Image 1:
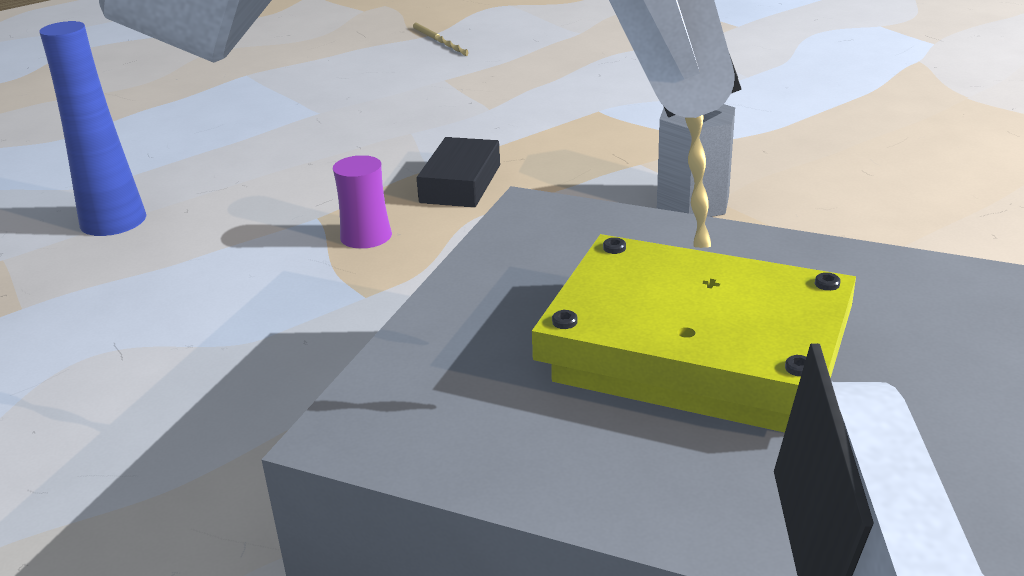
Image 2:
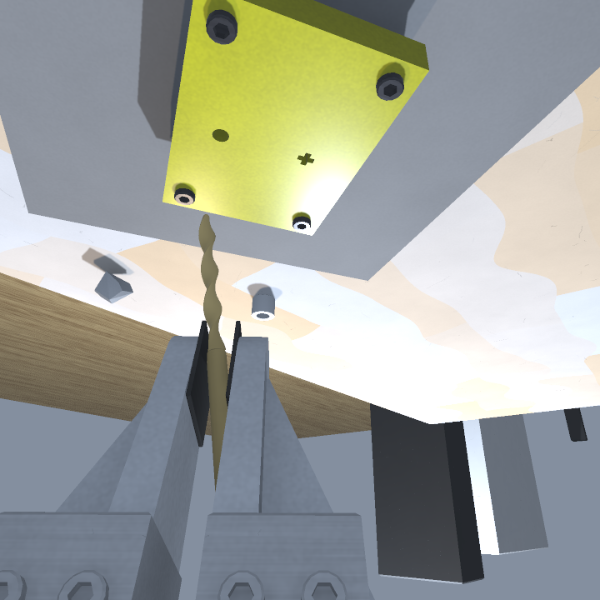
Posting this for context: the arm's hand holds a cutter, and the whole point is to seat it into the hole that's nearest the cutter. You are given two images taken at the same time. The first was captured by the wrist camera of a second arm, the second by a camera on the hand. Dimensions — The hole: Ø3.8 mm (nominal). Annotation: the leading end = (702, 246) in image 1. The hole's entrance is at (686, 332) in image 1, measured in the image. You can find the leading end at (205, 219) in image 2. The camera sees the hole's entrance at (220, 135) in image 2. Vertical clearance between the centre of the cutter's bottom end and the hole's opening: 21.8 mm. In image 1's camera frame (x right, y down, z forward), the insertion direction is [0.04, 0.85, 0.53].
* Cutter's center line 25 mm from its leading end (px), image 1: (694, 123)
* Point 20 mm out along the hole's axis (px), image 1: (690, 250)
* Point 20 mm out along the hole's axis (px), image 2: (211, 206)
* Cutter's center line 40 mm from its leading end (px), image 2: (219, 400)
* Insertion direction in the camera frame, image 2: [0.02, -0.90, 0.43]
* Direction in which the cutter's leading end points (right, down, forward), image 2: [-0.16, -0.85, 0.51]
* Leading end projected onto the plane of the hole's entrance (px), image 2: (215, 142)
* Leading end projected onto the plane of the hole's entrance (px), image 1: (697, 336)
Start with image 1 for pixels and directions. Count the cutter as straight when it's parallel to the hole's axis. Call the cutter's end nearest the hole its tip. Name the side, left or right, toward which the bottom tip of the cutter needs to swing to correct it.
left
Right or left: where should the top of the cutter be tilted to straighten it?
right
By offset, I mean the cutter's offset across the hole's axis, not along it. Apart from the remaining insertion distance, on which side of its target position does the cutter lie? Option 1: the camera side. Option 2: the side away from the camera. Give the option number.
1
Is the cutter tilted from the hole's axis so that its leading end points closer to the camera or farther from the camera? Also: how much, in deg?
Closer, 10°
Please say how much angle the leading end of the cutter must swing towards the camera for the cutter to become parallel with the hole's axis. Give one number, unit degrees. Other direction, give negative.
-10
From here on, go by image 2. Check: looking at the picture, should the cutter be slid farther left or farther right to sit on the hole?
Farther right
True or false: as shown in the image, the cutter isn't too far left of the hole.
False
